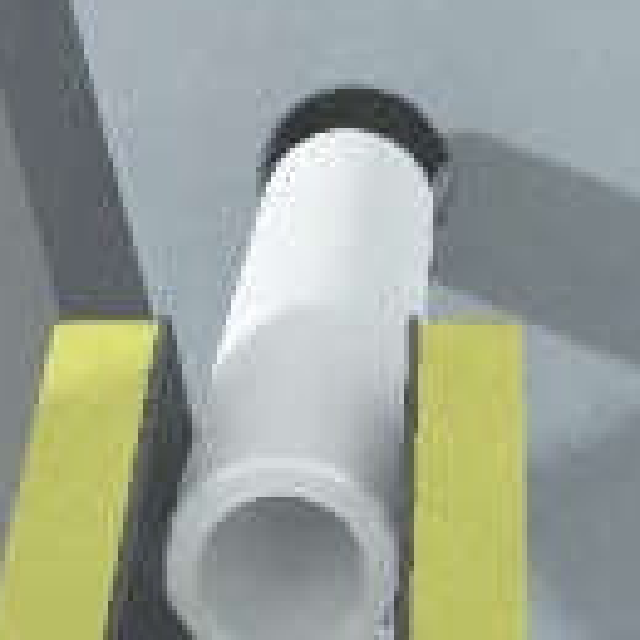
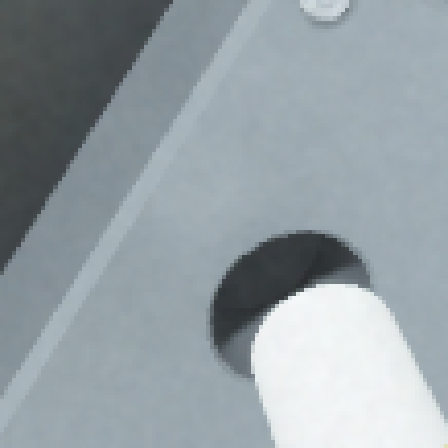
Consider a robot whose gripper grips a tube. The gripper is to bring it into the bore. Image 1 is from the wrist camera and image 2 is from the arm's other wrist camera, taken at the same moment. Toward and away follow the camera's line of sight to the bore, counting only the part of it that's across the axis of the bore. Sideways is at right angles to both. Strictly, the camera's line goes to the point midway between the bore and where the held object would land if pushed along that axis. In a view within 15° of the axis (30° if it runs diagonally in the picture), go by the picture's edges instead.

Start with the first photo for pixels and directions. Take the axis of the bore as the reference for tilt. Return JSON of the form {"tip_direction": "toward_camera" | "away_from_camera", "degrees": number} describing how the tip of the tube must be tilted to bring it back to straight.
{"tip_direction": "away_from_camera", "degrees": 6}
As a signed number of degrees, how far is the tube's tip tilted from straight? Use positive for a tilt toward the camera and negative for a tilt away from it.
+6°
